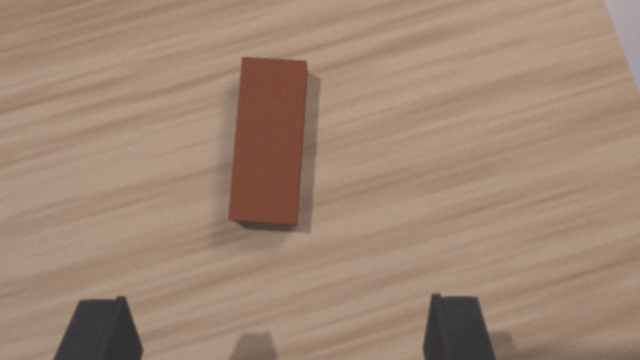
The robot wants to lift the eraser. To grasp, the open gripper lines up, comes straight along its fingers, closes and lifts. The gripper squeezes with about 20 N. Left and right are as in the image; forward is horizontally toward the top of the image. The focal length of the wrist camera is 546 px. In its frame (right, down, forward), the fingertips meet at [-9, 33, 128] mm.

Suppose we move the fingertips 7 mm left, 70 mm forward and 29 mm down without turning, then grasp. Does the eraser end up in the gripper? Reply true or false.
false

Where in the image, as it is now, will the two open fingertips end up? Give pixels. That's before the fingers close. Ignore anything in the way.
[155, 75] and [378, 73]

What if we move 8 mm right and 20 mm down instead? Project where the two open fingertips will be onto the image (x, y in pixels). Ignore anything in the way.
[190, 313] and [441, 311]

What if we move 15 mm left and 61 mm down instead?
[151, 300] and [348, 299]

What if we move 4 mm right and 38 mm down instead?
[192, 307] and [417, 305]

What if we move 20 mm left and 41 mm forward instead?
[60, 150] and [338, 147]

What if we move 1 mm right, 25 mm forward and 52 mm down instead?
[195, 228] and [398, 226]

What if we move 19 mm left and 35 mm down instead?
[112, 308] and [341, 306]
